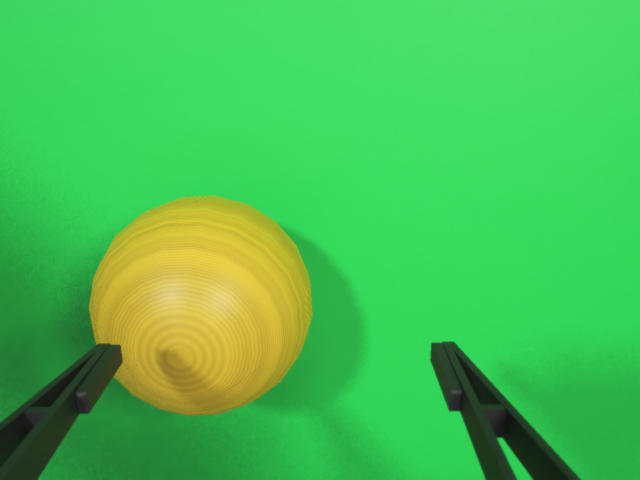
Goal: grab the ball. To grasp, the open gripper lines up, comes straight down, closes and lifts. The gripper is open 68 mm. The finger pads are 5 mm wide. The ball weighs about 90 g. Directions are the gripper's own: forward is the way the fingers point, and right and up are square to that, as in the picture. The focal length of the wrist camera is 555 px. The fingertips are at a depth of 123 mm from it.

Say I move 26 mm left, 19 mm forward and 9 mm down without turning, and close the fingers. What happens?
It slips out of the fingers as they lift.

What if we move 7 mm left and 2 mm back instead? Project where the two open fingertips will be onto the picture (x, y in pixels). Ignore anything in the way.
[85, 356] and [397, 354]

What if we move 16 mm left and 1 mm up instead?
[47, 348] and [355, 347]

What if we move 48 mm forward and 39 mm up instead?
[164, 143] and [405, 142]

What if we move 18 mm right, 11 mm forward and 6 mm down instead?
[214, 351] and [494, 349]

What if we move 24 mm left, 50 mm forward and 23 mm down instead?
[109, 339] and [321, 338]
